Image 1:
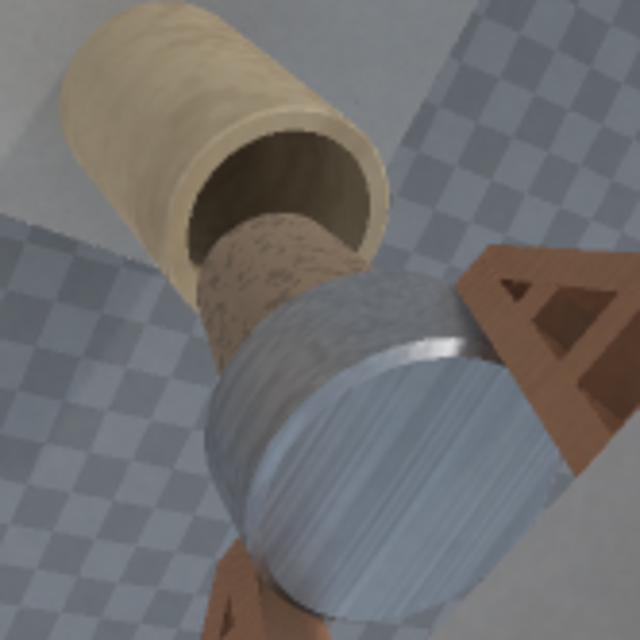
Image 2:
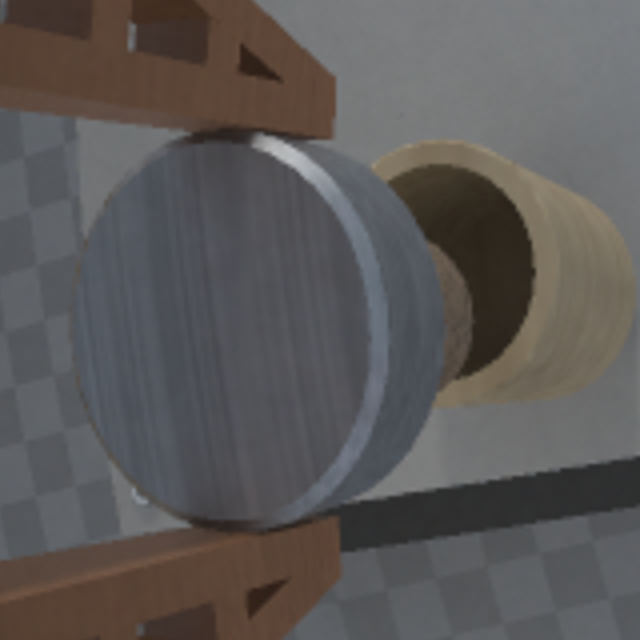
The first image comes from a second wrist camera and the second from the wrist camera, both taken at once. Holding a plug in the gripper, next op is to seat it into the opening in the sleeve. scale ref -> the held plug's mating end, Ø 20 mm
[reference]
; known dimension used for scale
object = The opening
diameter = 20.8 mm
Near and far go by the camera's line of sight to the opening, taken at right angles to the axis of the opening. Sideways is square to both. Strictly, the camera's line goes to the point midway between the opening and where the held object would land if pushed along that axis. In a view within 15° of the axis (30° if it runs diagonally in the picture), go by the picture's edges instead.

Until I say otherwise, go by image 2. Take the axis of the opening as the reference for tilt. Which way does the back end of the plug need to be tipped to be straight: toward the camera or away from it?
The back end needs to be tipped toward the camera.
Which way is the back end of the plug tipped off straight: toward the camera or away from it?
The back end is tipped away from the camera.
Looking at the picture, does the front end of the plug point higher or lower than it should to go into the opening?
higher
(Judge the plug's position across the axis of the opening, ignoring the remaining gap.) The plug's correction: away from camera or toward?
Toward the camera.
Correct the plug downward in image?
No
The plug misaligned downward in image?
Yes
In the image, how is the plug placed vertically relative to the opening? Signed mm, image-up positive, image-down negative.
-5 mm
